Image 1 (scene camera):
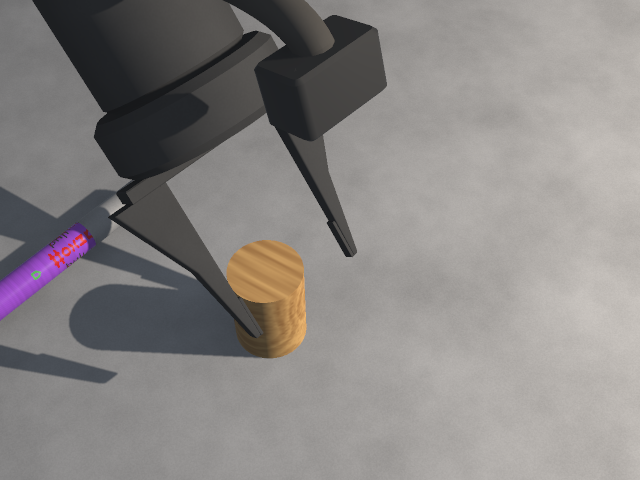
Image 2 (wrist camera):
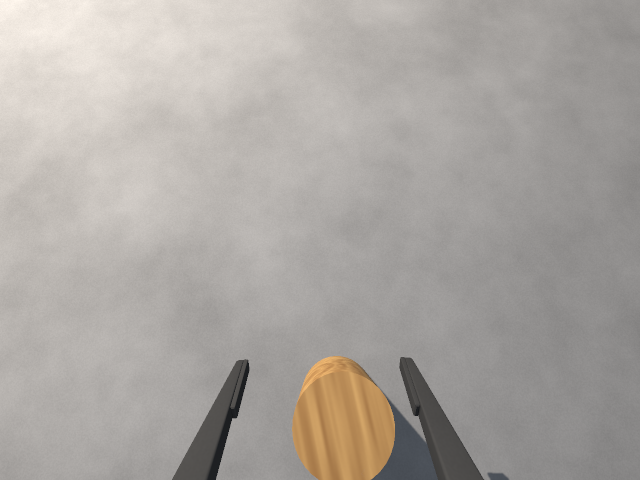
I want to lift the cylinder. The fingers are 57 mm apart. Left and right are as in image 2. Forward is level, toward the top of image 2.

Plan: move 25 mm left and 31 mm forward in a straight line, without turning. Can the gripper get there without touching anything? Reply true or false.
true
